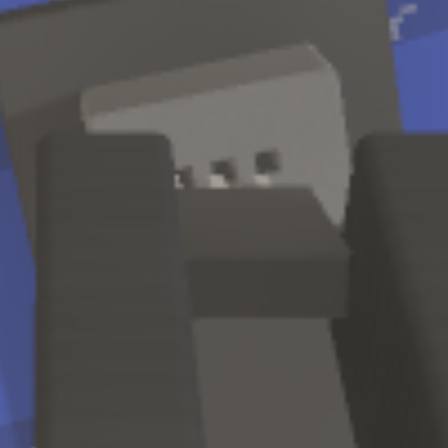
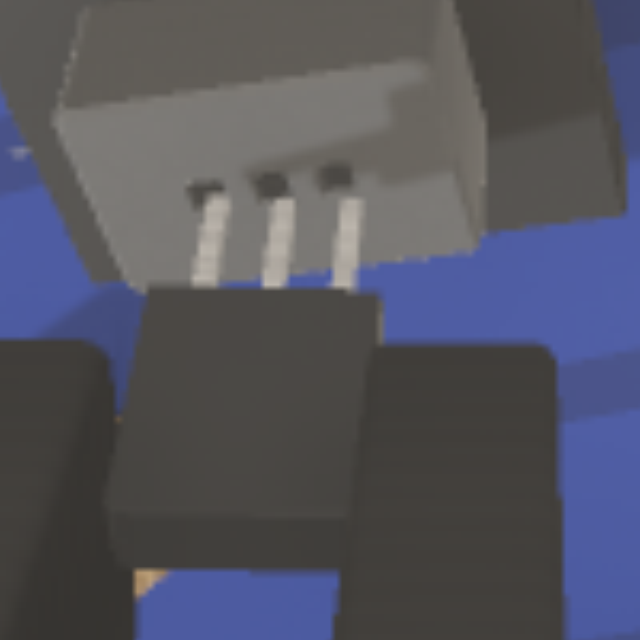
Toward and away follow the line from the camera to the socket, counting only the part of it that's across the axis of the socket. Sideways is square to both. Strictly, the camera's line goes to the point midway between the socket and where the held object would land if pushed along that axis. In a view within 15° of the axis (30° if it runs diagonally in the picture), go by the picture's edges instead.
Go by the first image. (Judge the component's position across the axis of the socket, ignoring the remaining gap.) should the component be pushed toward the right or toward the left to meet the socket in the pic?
toward the right

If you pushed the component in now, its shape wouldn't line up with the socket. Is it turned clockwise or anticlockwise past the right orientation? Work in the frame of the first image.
It's turned clockwise past it.
